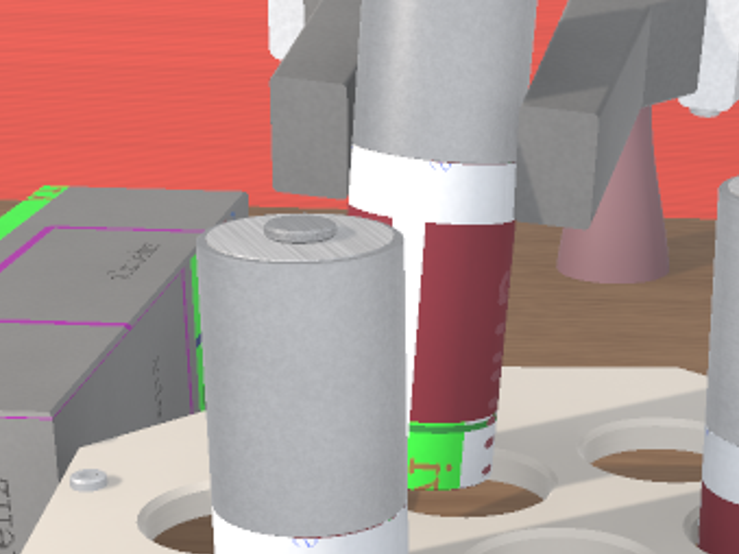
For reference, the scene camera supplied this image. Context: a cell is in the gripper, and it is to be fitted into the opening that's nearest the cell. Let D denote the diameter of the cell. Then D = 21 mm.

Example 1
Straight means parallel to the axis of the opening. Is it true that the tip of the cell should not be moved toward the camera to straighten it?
Yes
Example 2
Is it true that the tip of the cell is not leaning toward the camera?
No
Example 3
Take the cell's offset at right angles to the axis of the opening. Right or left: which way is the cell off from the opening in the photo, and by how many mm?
Left, 6.8 mm
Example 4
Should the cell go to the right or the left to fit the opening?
It should go to the right.
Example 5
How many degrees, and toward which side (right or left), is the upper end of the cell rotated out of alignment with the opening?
5° to the right
